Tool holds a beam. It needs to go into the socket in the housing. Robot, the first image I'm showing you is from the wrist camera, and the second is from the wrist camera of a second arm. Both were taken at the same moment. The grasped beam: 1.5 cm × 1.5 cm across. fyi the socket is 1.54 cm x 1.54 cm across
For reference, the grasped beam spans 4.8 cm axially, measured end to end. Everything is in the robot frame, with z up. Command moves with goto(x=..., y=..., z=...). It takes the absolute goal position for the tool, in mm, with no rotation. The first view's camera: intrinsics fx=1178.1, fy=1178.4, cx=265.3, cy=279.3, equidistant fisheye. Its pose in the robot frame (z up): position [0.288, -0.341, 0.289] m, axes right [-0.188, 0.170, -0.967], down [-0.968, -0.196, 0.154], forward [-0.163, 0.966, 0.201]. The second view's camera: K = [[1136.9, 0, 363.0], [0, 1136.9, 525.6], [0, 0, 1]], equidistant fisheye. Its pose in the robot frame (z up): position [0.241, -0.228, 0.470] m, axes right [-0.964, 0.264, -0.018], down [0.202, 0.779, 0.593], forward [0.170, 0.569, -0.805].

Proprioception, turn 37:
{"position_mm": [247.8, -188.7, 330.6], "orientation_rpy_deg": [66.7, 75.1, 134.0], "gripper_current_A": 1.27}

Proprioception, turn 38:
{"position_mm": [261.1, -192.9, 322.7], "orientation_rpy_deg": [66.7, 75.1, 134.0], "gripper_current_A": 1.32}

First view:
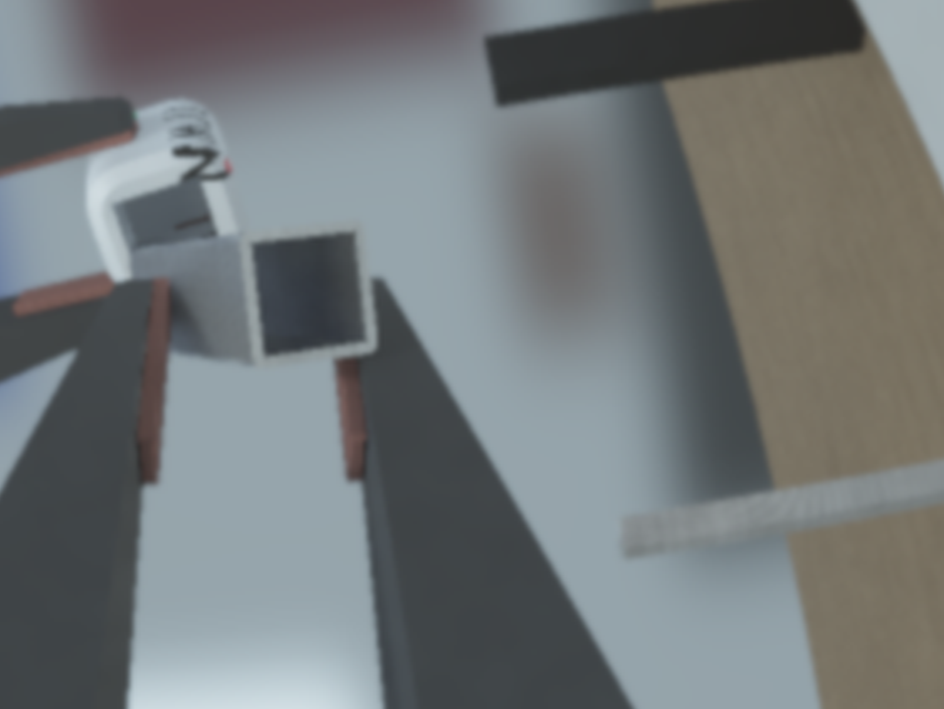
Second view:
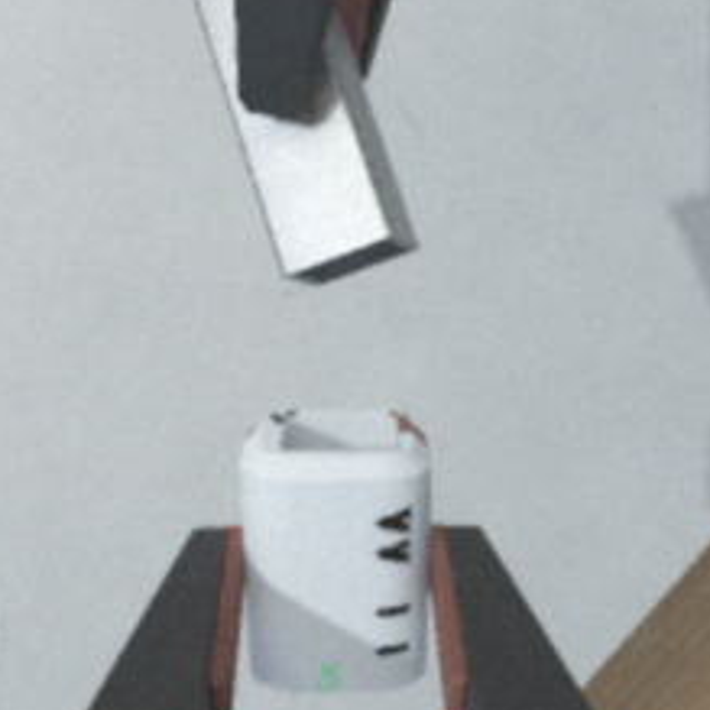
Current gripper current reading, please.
1.32 A
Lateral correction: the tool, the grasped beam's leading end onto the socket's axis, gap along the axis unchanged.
goto(x=262.7, y=-193.4, z=322.9)
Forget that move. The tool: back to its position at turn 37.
goto(x=247.8, y=-188.7, z=330.6)
